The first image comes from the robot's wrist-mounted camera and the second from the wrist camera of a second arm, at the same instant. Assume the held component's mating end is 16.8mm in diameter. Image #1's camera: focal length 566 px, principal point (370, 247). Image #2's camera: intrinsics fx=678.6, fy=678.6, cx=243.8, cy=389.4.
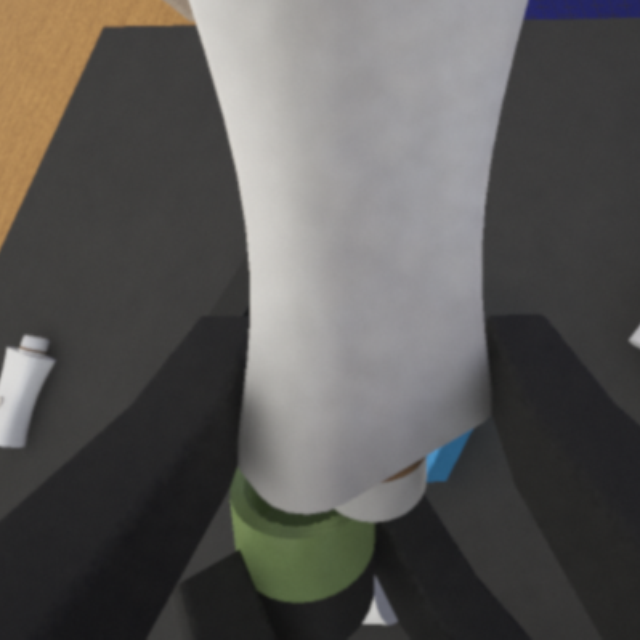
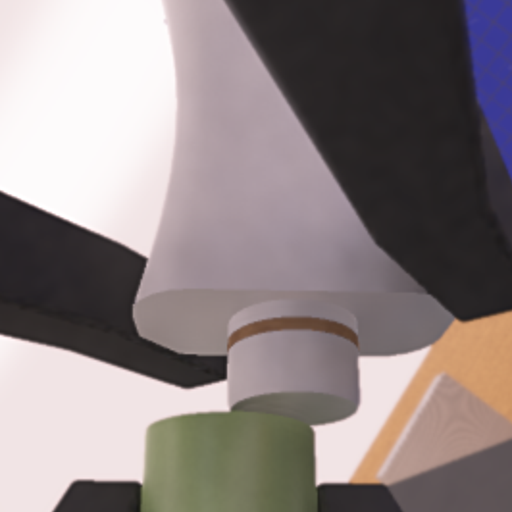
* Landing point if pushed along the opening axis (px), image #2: (293, 419)
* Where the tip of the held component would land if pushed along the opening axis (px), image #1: (373, 487)
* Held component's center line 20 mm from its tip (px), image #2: (291, 269)
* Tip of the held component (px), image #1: (373, 481)
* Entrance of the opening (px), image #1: (303, 479)
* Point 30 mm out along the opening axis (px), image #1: (293, 313)
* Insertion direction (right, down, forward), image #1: [0.00, 0.94, 0.34]
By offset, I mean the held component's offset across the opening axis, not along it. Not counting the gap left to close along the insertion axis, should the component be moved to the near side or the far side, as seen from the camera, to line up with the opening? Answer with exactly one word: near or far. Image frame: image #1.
far
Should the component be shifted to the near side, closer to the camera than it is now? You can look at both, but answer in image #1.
No
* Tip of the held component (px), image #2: (293, 411)
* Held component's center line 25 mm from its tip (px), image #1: (372, 343)
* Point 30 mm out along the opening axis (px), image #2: (233, 241)
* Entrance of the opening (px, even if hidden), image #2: (230, 434)
